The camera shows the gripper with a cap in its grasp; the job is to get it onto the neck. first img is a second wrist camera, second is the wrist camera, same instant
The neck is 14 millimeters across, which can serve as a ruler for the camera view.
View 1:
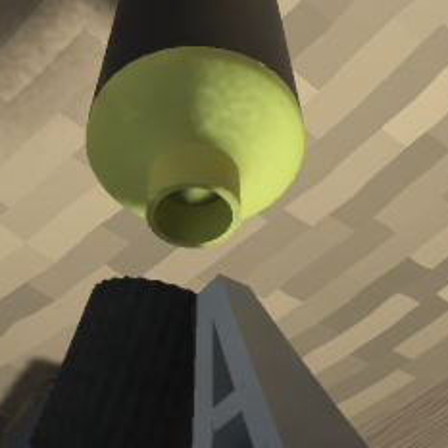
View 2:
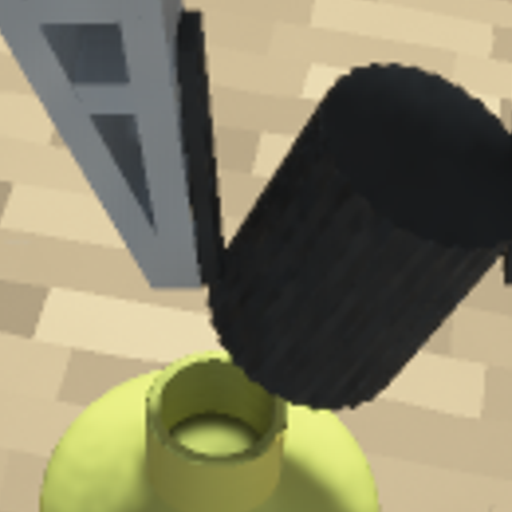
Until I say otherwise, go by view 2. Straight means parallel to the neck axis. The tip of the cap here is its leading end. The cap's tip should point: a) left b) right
b
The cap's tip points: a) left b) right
a
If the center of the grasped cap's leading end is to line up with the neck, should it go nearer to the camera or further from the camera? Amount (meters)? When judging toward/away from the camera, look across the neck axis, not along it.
0.000 m
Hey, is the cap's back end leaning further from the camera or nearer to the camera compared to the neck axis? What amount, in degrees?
Nearer, 1°
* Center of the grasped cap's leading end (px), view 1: (159, 311)
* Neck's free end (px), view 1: (193, 216)
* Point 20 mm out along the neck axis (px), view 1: (190, 315)
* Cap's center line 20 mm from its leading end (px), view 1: (116, 438)
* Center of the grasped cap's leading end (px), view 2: (304, 320)
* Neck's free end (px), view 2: (217, 405)
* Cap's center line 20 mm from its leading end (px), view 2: (405, 186)
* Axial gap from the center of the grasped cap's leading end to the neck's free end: 0.014 m
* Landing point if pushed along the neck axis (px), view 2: (291, 411)
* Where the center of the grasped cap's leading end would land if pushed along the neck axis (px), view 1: (165, 244)
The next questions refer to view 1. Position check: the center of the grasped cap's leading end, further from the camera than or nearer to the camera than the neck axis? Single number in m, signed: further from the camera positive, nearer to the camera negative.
0.006
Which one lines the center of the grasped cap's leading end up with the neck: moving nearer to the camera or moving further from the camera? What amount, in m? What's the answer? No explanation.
Nearer, 0.006 m
